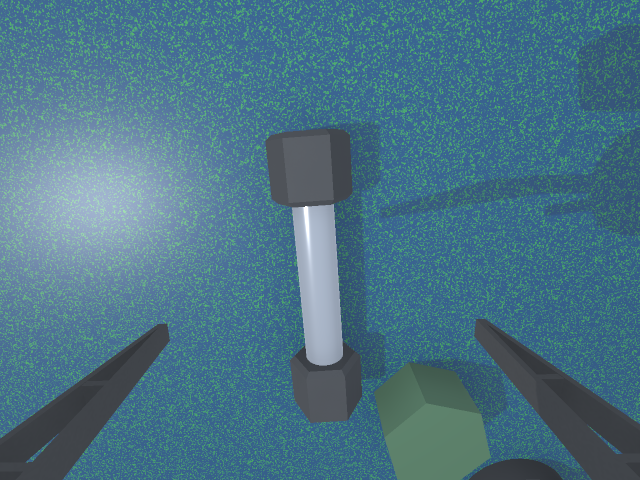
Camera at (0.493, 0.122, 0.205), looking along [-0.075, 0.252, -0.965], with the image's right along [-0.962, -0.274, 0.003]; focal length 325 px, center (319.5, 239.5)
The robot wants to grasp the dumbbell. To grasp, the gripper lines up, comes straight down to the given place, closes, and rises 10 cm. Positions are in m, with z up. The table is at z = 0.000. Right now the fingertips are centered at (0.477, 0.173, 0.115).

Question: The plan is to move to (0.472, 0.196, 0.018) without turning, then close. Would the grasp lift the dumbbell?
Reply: Yes

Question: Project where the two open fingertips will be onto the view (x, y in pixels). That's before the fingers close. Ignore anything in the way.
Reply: (241, 281) and (395, 279)

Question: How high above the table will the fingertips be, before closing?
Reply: 0.018 m

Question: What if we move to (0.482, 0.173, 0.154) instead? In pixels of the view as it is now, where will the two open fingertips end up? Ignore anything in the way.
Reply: (52, 434) and (545, 427)

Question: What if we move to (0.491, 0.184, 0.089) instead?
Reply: (158, 311) and (400, 307)
